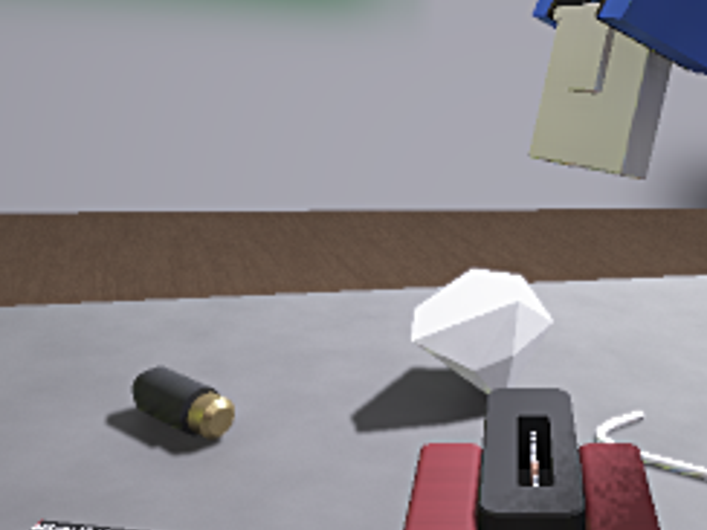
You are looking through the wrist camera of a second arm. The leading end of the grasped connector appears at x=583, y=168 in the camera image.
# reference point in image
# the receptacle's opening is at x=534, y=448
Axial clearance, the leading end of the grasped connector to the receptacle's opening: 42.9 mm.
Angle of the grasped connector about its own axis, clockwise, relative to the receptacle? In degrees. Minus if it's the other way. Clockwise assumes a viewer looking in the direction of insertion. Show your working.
Across its leading end, its midline runs from x=570, y=165 to x=596, y=171
Matched to the receptacle, that would run from x=567, y=164 to x=599, y=171
So it's rolled about 33° counterclockwise
Answer: -33
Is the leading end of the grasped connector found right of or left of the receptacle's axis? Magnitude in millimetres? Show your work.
Leading end at x=583, y=168, receptacle at x=534, y=448
Gap along the axis ≈ 42.9 mm
Pushed straight in, it lands at x=579, y=435
Its miss has a component of 44.6 px right
Scale that way ≈ 6.4 px/mm
Offset = 44.6 / 6.4 = 7.0 mm
Answer: Right, 7.0 mm
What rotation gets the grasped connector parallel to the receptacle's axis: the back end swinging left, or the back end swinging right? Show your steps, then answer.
Leading end at x=583, y=168
10 mm back along its center line: x=598, y=102
If it were straight, that would be at x=584, y=100
The difference has a component of 14.2 px right
At about 6.81 px/mm, that's 14.2 / 6.81 = 2.1 mm
Its back end leans asin(2.1 / 10) = 12° that way, so its leading end points left
Answer: Left
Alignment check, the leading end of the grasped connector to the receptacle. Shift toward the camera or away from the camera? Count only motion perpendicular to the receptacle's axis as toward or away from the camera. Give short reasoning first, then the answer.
Leading end at x=583, y=168, receptacle at x=534, y=448
Gap along the axis ≈ 42.9 mm
Pushed straight in, it lands at x=579, y=435
Its miss has a component of 13.4 px away from the camera
Scale that way ≈ 2.88 px/mm
Offset = 13.4 / 2.88 = 4.7 mm
Answer: Toward
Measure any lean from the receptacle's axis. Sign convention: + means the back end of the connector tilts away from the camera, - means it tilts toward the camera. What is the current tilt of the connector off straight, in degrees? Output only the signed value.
+9
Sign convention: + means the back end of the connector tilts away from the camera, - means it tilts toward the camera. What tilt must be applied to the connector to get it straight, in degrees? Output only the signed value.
-9
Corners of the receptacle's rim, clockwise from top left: x=517, y=416, x=549, y=416, x=554, y=485, x=516, y=485
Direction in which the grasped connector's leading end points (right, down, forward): [-0.22, 0.97, 0.06]
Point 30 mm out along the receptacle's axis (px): x=535, y=259
